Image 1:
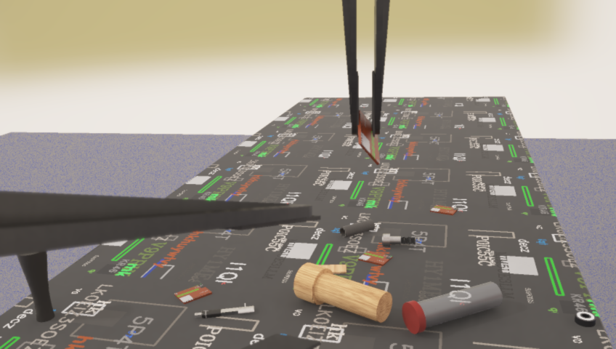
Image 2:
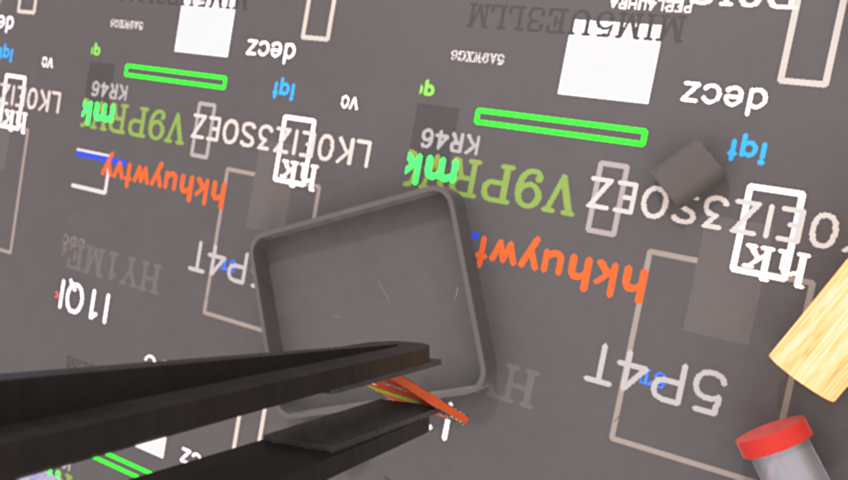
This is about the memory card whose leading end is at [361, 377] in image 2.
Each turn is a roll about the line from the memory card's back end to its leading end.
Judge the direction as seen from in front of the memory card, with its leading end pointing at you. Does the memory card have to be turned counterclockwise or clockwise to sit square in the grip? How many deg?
Clockwise, 32 deg
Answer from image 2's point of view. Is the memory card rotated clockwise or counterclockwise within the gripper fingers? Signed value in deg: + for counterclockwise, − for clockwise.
-32
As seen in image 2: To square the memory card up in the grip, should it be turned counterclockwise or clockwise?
Counterclockwise
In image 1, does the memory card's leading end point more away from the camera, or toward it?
Toward
